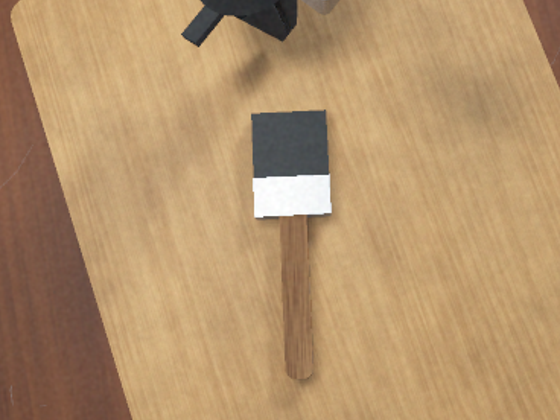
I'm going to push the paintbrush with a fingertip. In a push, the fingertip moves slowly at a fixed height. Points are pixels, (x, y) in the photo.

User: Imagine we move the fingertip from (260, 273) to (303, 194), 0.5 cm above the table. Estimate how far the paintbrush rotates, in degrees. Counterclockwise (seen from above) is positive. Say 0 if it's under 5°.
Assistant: 0
